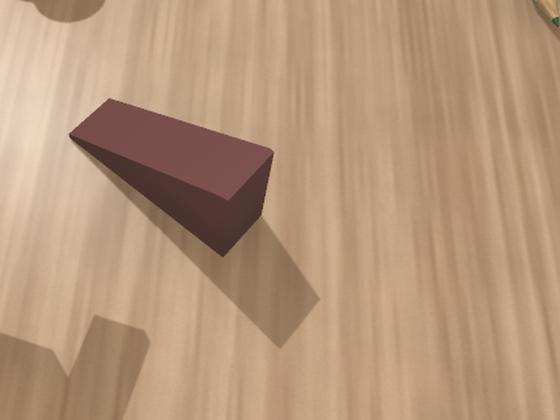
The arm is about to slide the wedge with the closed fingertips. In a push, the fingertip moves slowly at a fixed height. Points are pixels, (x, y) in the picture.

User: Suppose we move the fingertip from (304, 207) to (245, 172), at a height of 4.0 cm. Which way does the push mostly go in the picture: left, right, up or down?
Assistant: left

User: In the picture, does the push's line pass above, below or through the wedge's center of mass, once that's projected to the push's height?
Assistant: Through it

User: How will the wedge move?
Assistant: It slides along with almost no turn.
